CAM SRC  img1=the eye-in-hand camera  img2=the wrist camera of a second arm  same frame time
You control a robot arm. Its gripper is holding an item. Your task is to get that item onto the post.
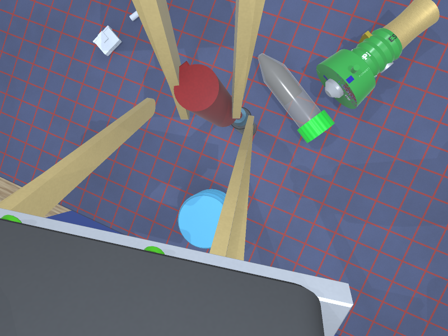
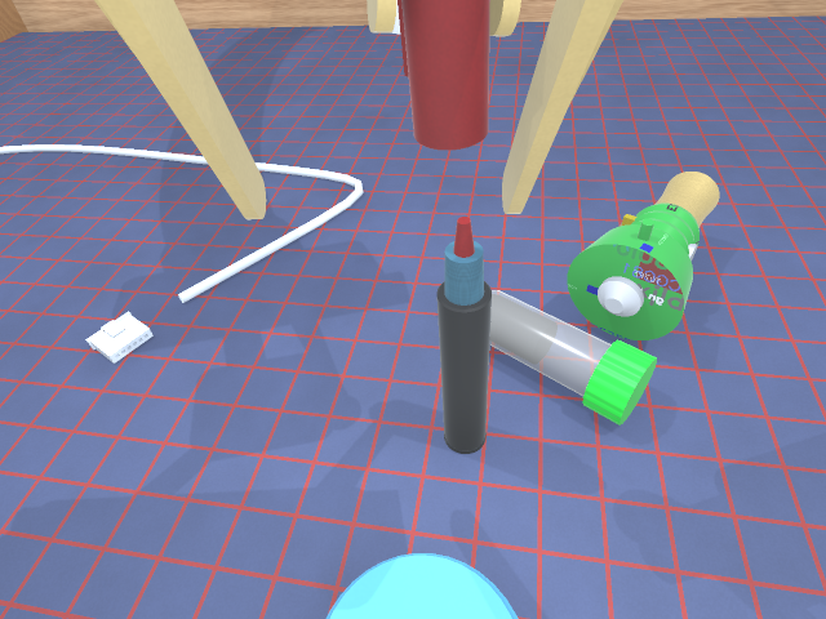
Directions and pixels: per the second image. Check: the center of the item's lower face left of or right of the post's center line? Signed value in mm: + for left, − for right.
3
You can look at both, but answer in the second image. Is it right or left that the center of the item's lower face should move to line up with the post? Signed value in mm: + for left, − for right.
-3
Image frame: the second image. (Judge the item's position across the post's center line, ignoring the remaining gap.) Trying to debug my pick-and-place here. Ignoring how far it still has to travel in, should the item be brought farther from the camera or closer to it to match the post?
Farther
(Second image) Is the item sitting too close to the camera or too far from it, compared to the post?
Too close
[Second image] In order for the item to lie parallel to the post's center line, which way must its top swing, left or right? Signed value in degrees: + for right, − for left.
0.9
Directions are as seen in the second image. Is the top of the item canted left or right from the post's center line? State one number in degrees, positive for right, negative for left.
-0.9
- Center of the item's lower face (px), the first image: (223, 111)
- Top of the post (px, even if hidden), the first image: (236, 112)
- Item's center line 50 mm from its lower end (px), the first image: (197, 89)
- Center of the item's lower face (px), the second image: (450, 132)
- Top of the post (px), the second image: (463, 220)
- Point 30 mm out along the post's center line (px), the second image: (463, 104)
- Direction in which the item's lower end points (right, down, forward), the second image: [0.09, 0.71, 0.70]
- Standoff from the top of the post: 26 mm
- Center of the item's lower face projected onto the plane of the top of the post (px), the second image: (453, 230)
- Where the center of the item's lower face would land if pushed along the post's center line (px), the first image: (230, 118)
